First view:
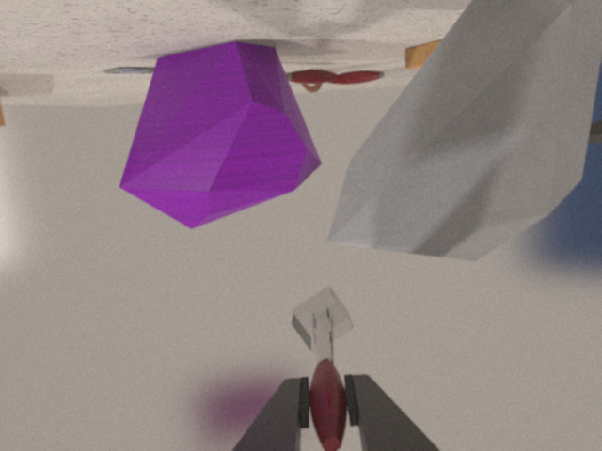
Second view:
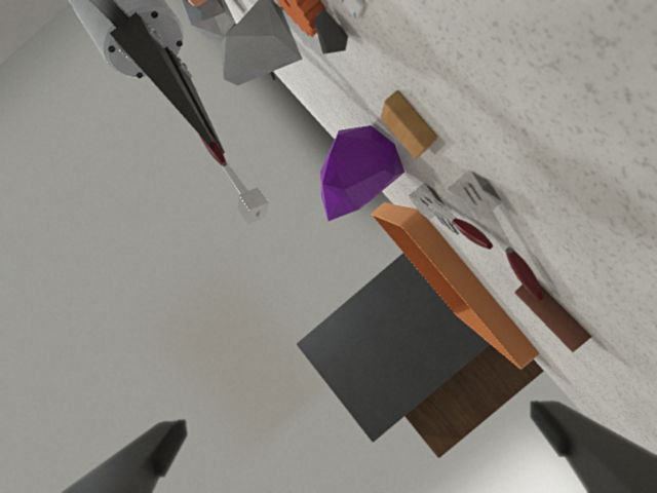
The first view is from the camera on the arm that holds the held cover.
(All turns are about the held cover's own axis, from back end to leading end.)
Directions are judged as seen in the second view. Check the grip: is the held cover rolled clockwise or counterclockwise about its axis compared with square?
clockwise
